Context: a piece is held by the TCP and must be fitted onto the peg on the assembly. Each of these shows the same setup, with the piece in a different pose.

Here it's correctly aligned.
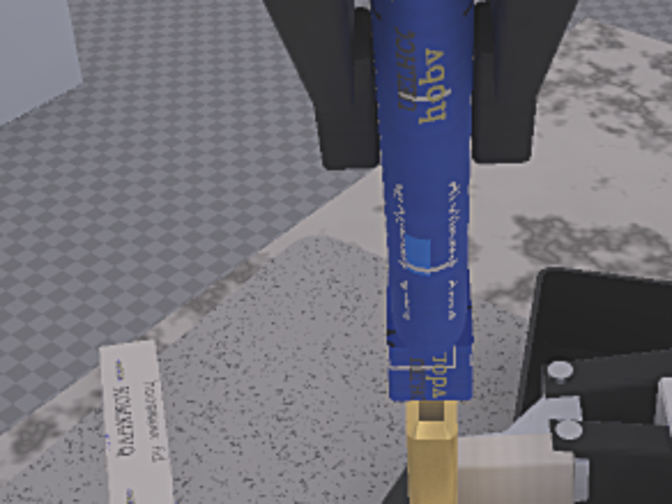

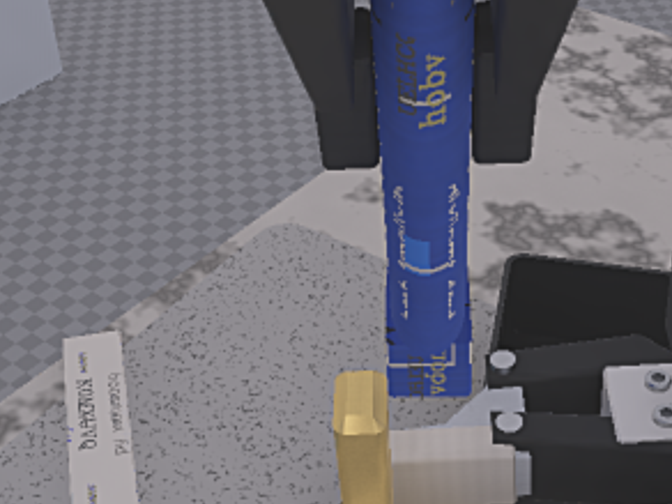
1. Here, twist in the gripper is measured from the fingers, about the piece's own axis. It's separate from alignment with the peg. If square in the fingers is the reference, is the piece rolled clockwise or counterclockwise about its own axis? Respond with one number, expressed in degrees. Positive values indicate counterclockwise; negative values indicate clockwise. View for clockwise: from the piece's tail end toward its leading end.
0

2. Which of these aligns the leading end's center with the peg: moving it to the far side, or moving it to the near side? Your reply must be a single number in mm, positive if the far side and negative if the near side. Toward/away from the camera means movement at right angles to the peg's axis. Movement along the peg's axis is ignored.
-5.6

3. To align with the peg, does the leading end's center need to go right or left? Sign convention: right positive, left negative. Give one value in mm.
-10.8
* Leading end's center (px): [428, 356]

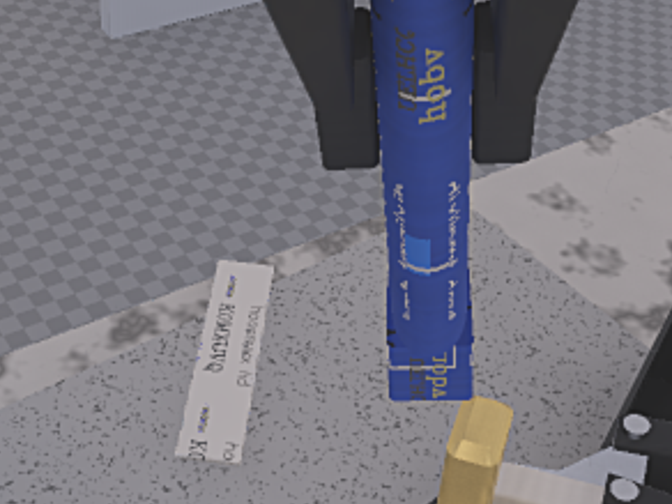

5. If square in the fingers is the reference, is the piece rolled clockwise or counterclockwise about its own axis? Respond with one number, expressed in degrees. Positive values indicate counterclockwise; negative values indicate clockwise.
0

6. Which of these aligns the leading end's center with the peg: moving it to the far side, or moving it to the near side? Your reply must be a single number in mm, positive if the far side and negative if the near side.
-7.0

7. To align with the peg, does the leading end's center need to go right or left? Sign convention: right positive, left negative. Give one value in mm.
+9.2
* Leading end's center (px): [430, 360]

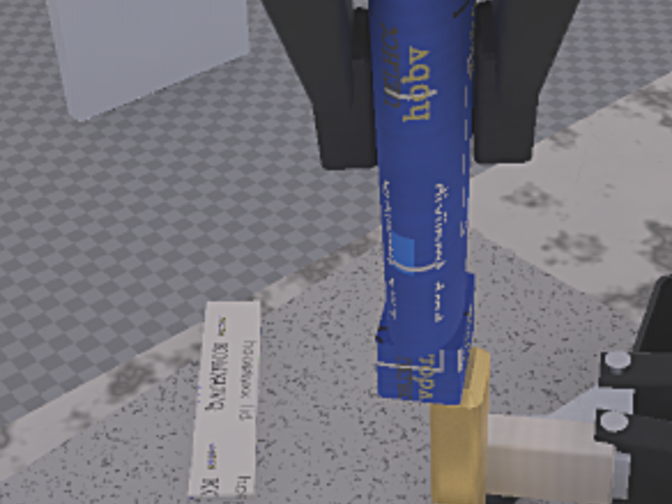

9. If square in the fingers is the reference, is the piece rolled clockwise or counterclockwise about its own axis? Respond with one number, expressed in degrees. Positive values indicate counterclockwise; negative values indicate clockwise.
-9

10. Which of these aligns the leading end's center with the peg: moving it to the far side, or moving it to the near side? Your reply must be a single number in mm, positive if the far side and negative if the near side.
-0.6

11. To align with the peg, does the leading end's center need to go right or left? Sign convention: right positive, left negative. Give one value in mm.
+5.0
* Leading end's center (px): [426, 362]
